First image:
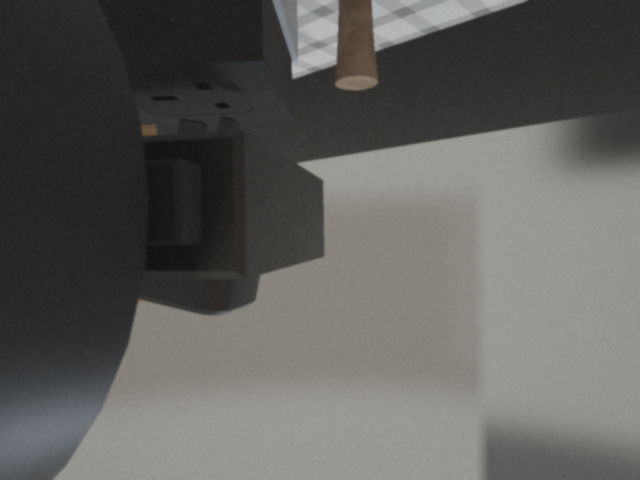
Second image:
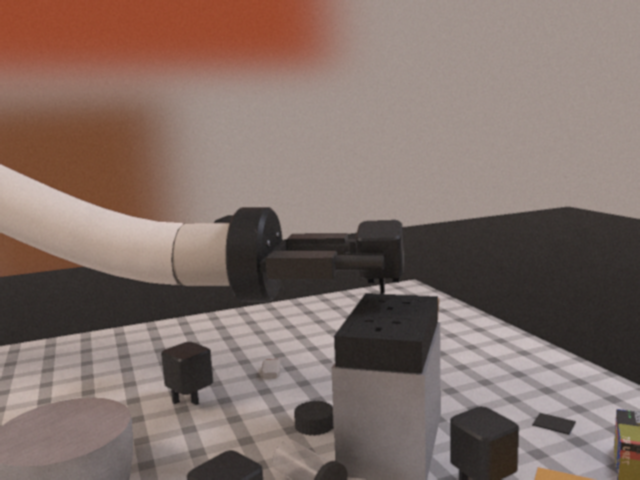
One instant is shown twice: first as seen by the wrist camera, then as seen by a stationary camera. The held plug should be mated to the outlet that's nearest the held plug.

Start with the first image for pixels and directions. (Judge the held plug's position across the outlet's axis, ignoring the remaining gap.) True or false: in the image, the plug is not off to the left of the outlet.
True
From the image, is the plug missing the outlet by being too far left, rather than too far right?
No
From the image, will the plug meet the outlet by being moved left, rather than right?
Yes
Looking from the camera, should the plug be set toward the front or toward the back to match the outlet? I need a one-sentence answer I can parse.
It should be set toward the back.
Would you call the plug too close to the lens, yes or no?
Yes
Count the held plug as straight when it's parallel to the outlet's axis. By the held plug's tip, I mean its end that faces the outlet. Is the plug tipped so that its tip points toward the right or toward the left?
Its tip points toward the right.
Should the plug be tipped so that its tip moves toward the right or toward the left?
Its tip should move toward the left.
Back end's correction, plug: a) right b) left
a
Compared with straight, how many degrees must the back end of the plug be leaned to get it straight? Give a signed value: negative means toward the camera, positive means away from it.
-4°
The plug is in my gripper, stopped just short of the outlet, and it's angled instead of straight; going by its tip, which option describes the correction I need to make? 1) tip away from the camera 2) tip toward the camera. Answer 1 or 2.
1
